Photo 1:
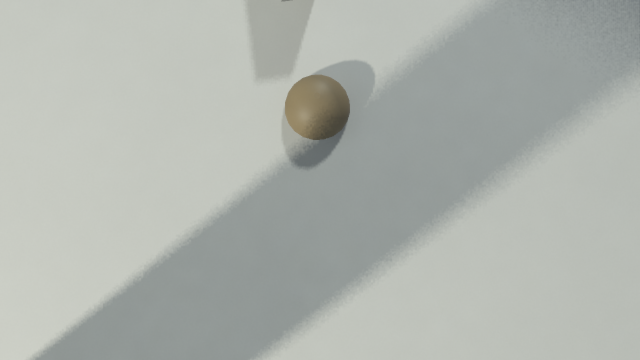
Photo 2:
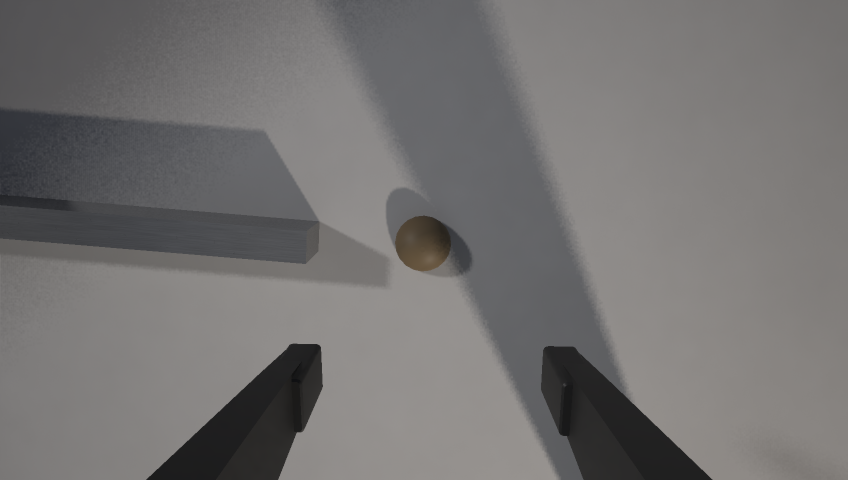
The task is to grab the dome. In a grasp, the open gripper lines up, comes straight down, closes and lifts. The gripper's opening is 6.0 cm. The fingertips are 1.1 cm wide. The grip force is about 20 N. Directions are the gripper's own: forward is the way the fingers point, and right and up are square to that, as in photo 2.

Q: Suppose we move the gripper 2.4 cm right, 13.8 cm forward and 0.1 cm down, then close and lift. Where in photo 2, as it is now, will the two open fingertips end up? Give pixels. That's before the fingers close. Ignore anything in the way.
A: [421, 252] and [530, 252]

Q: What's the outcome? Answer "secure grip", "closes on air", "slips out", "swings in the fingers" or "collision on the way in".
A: collision on the way in

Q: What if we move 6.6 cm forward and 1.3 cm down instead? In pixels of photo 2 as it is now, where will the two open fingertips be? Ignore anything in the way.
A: [359, 321] and [504, 322]

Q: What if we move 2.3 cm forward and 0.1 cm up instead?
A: [338, 329] and [526, 331]

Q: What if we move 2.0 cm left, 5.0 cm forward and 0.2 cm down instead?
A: [299, 309] and [459, 310]

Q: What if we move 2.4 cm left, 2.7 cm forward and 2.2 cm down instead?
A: [271, 389] and [448, 391]
